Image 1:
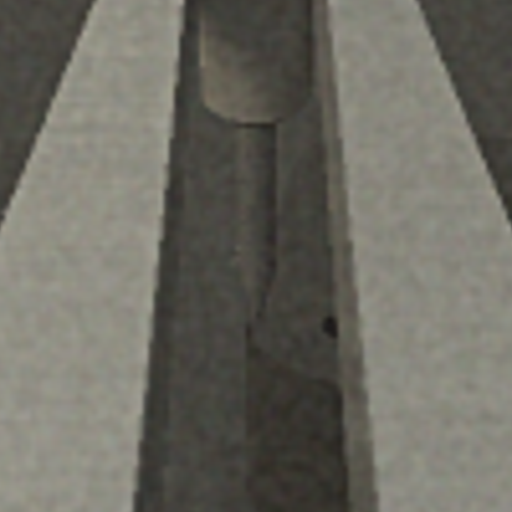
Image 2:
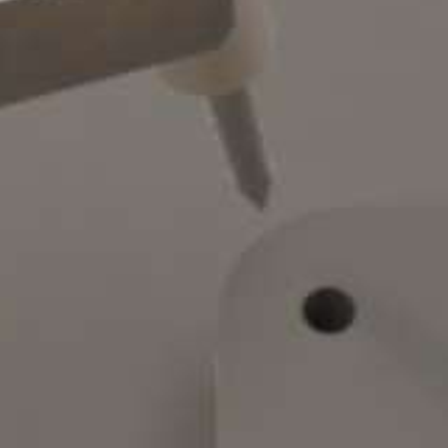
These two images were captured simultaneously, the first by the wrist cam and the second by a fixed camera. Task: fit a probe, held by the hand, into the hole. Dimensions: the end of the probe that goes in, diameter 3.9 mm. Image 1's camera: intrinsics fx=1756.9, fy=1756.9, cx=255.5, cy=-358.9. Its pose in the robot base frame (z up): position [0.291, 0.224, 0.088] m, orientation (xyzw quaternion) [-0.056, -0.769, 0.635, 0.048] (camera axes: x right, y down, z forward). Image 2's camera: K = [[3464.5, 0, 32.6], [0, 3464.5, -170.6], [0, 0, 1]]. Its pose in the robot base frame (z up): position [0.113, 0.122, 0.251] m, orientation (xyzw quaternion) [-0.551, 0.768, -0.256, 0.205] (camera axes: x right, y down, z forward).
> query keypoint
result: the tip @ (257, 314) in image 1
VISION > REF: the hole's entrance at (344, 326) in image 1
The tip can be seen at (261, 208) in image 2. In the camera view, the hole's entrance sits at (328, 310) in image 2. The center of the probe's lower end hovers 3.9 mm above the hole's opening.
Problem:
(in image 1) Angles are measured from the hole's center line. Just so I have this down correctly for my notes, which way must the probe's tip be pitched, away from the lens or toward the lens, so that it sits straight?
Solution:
Toward

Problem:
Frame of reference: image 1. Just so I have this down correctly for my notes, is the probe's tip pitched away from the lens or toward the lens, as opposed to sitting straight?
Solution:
Away

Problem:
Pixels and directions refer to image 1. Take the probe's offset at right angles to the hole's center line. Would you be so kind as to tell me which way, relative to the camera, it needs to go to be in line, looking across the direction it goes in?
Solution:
Away from the camera
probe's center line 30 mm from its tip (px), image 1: (256, 68)
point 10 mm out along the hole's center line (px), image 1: (345, 240)
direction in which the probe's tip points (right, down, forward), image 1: [0.00, 0.93, 0.36]
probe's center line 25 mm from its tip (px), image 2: (216, 58)
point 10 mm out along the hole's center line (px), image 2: (332, 251)
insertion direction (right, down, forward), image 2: [0.03, 0.62, 0.79]
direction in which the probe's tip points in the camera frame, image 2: [0.20, 0.59, 0.78]
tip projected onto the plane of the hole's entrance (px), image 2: (261, 231)
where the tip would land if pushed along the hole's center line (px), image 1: (257, 349)
